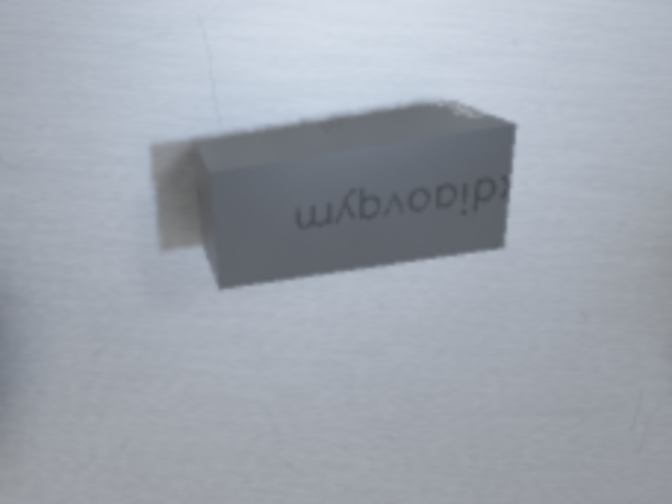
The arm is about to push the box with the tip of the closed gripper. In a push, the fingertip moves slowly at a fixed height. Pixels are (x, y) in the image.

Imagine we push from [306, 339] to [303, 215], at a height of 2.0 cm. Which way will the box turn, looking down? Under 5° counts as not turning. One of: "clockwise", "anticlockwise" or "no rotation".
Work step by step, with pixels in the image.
In the image, it goes mostly up.
The center of mass is at [339, 191].
The push's line passes left of the center of mass.
Pushing up, left of the center of mass, turns it clockwise.
Answer: clockwise
